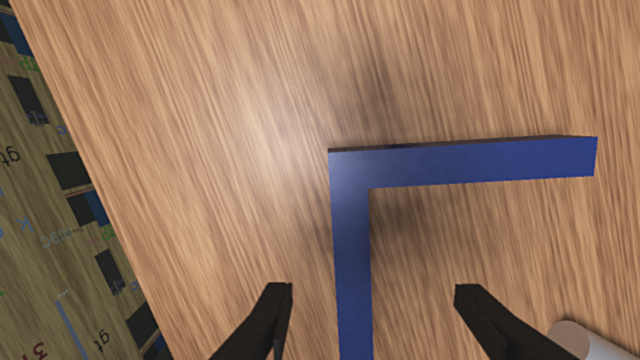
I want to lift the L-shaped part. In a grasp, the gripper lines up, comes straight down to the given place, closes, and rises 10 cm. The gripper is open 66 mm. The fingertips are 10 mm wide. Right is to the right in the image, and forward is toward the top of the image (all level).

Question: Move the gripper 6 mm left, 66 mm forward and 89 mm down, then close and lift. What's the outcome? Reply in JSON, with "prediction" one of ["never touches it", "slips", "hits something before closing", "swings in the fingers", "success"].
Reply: {"prediction": "never touches it"}

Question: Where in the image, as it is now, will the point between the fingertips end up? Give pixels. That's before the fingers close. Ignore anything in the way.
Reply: (347, 126)

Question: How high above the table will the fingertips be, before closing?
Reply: 11 mm
